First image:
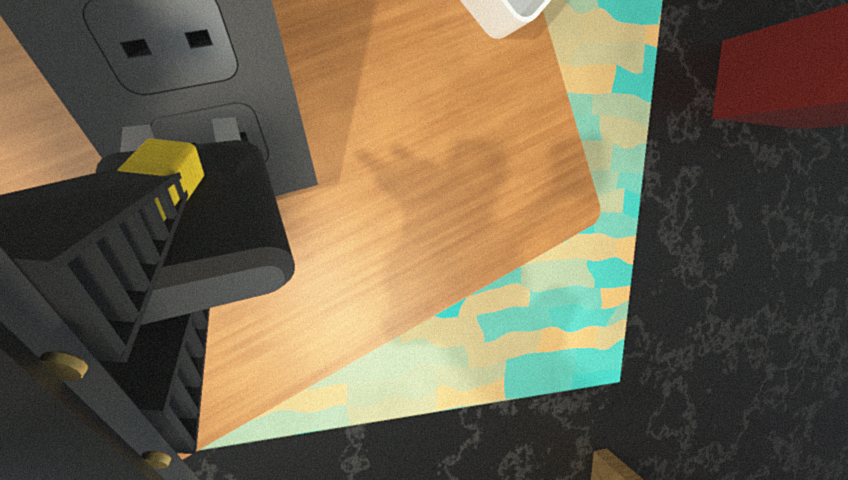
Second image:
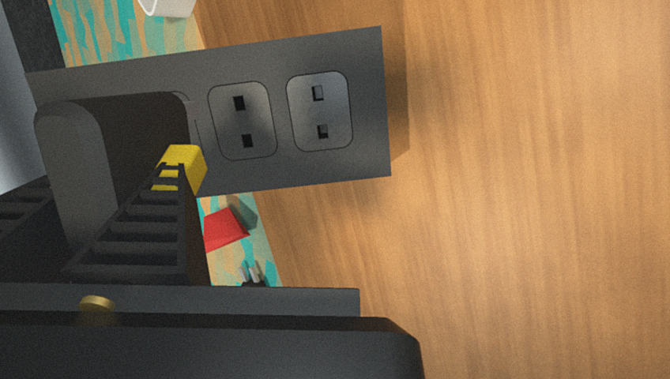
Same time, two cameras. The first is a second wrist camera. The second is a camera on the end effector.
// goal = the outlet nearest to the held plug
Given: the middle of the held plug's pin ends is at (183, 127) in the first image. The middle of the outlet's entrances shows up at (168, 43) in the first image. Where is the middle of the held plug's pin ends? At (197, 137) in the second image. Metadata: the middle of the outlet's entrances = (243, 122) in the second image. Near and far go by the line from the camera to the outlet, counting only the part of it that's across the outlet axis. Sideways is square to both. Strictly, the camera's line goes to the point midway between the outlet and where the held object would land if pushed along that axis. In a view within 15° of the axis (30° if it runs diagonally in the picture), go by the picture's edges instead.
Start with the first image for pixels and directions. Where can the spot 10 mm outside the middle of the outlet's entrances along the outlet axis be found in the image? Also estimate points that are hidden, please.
(168, 54)
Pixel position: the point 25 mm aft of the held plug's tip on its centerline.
(187, 177)
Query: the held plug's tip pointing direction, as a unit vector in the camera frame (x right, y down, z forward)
[-0.41, -0.68, 0.62]
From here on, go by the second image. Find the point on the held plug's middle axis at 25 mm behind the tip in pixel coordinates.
(165, 151)
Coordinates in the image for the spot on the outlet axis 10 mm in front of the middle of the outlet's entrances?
(238, 125)
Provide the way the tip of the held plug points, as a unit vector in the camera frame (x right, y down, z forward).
[0.01, -0.33, 0.94]
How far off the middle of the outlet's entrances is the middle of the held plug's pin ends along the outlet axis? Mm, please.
63.9 mm
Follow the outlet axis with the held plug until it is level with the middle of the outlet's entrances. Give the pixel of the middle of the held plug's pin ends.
(242, 117)
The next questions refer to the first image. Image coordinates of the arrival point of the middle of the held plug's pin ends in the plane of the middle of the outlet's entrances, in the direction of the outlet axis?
(176, 42)
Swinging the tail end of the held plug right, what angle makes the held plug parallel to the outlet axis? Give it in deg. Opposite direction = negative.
0
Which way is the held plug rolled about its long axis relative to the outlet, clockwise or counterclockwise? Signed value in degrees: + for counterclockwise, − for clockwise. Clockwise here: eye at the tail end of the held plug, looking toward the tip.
-8
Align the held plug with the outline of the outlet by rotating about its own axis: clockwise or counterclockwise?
counterclockwise
